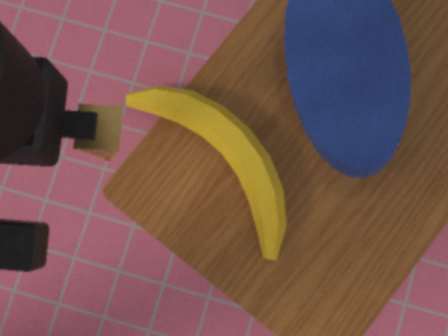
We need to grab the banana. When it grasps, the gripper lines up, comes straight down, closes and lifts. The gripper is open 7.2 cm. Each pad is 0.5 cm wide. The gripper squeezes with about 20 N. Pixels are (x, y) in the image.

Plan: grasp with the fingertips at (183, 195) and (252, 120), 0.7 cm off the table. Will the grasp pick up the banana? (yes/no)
yes
